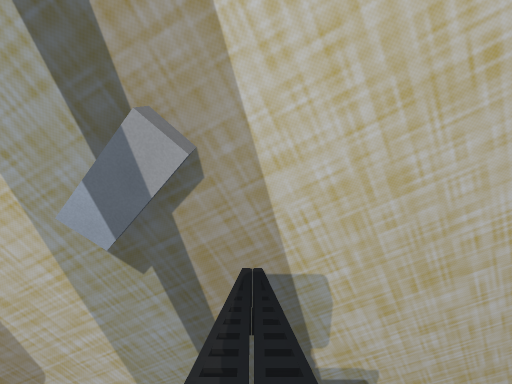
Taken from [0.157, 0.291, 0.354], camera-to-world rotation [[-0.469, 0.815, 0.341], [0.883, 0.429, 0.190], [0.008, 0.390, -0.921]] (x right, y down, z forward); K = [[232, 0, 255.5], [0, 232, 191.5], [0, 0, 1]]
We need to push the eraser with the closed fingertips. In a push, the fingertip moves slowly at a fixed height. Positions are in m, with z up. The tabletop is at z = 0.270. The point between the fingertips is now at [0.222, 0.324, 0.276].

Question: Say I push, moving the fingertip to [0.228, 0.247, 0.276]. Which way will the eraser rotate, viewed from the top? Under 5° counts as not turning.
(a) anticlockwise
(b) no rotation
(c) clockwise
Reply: c

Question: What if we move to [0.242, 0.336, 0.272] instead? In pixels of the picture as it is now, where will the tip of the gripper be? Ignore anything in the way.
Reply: [255, 307]

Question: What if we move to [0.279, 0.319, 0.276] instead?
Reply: [192, 350]

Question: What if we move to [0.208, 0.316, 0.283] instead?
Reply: [251, 256]
